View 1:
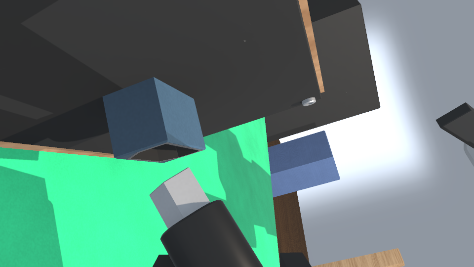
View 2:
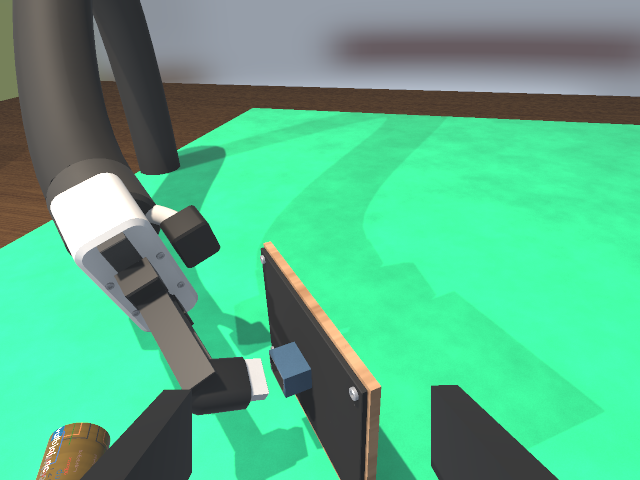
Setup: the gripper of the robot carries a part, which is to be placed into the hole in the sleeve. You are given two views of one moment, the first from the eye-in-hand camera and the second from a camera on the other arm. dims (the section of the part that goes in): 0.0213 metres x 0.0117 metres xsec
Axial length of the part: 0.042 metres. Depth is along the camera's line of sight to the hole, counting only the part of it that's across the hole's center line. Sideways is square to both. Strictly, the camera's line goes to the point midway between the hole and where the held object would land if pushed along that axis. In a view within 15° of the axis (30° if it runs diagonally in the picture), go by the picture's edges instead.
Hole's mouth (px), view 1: (165, 153)
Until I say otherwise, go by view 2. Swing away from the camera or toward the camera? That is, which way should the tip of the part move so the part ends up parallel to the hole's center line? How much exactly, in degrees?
Toward, 13.8 deg
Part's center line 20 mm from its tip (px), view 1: (213, 254)
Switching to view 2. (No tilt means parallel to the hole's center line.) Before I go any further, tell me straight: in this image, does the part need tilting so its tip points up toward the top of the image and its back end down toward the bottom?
Yes
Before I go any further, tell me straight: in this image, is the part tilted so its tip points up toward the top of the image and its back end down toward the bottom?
No
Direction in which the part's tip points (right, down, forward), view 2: [0.87, 0.07, 0.49]
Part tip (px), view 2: (261, 380)
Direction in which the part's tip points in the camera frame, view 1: [-0.54, -0.80, 0.28]
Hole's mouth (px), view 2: (276, 373)
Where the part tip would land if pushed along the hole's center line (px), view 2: (277, 374)
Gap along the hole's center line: 9.3 mm
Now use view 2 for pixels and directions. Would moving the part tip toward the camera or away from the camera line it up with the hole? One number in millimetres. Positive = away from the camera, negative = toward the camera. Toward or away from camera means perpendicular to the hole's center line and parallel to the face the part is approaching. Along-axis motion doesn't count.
0.8
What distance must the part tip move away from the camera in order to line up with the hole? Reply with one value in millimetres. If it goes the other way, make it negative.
0.8
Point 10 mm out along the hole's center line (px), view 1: (173, 190)
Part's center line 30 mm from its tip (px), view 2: (208, 385)
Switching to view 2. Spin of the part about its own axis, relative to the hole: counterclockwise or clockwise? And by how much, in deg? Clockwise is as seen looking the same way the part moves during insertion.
Clockwise, 19.8 deg
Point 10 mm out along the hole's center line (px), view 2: (260, 379)
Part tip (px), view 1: (174, 187)
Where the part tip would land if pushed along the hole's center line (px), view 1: (167, 154)
